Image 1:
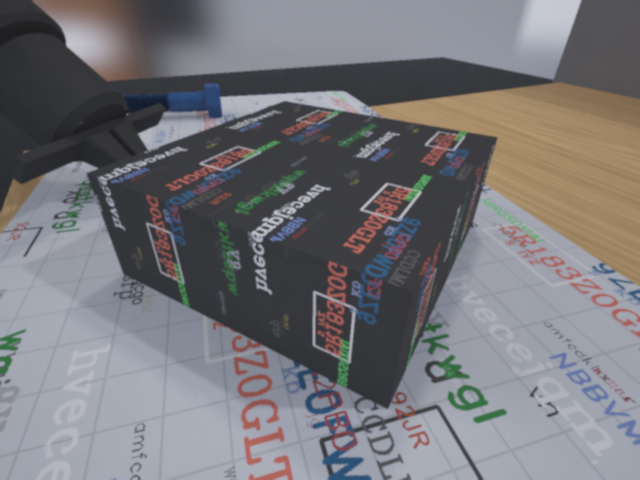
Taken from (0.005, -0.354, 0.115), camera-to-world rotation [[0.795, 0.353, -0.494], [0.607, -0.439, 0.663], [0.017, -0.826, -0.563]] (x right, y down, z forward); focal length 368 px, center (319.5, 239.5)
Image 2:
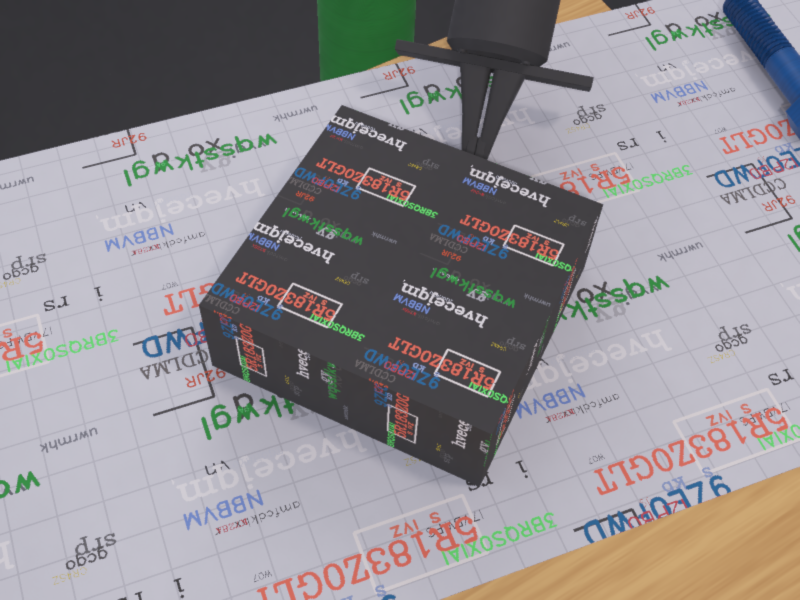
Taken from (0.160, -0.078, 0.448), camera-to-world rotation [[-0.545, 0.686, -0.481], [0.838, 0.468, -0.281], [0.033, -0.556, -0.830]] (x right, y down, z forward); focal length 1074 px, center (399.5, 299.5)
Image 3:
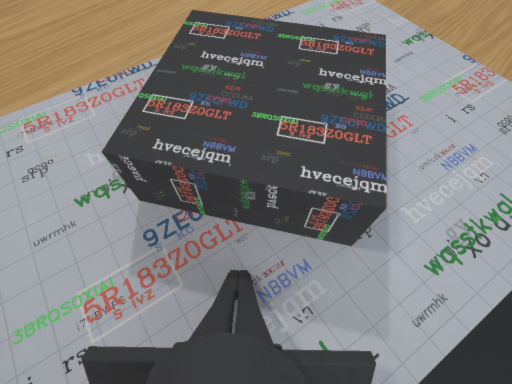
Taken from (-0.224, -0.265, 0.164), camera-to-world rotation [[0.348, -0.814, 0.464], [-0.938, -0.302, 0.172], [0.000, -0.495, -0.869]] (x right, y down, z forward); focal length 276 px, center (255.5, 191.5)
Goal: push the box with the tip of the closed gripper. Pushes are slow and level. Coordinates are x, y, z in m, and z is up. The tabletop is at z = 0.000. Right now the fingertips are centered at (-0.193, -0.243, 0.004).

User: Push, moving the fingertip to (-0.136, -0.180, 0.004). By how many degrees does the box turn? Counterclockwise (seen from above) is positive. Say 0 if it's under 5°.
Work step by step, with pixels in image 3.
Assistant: The push goes from (239, 274) to (185, 165).
In image 3, it goes mostly up.
The center of mass is at (264, 116). Projected to the push's height, it's at (263, 138).
The push's line passes left of the center of mass.
Pushing up, left of the center of mass, turns it clockwise.
Answer: -21

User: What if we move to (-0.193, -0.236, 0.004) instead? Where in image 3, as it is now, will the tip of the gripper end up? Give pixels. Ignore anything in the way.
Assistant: (227, 270)

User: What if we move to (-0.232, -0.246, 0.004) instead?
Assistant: (215, 352)

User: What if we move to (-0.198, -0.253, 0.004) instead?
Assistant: (251, 289)
